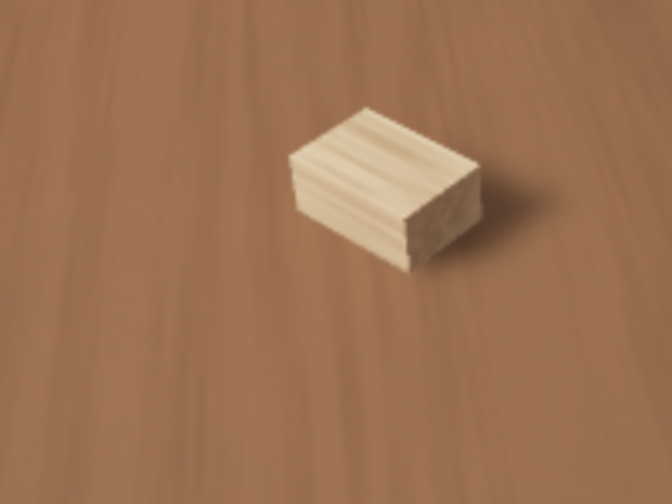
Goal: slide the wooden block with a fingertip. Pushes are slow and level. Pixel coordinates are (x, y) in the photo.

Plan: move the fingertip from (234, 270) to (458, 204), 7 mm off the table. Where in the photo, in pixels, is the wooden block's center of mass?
(387, 187)

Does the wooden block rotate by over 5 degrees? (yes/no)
yes
